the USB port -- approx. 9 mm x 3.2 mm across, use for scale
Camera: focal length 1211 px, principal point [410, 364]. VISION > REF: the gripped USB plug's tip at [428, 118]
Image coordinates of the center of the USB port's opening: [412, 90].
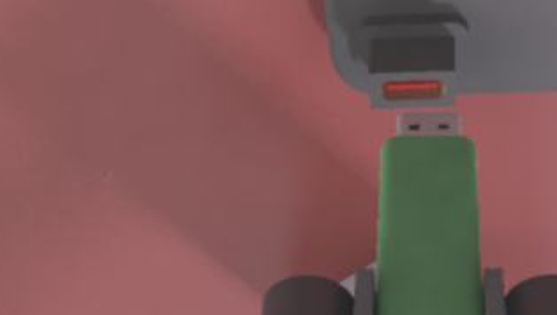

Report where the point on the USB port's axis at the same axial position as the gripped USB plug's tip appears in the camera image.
[412, 129]

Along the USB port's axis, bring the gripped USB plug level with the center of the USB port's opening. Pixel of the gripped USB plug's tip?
[428, 79]

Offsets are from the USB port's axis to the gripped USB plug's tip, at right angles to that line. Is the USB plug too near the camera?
Yes

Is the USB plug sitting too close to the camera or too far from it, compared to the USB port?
Too close

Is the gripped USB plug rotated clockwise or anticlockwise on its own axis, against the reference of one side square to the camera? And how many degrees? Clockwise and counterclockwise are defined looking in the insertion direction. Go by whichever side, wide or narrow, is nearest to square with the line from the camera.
0°
